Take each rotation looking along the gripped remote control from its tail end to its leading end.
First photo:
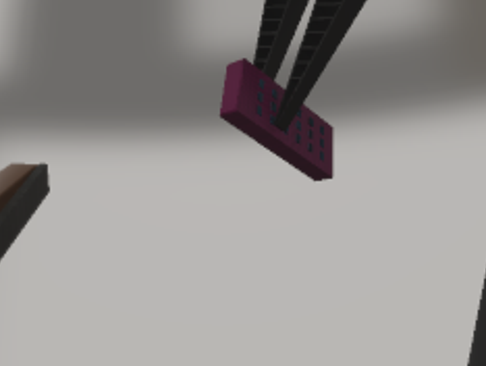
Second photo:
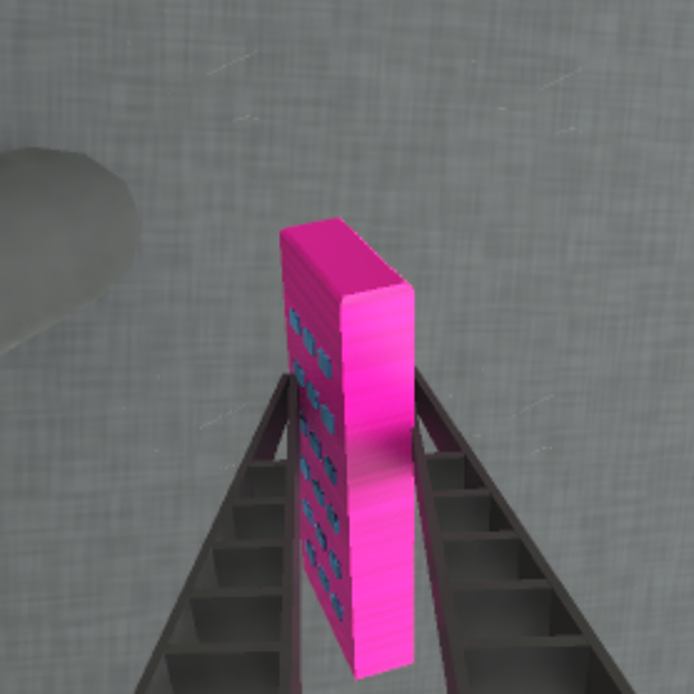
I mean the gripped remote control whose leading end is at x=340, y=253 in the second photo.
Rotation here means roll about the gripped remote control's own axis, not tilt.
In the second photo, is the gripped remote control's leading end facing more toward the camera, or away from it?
toward
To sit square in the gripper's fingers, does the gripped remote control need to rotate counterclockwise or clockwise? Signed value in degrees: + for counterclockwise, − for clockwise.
19
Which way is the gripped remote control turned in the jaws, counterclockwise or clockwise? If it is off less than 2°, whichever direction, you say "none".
clockwise
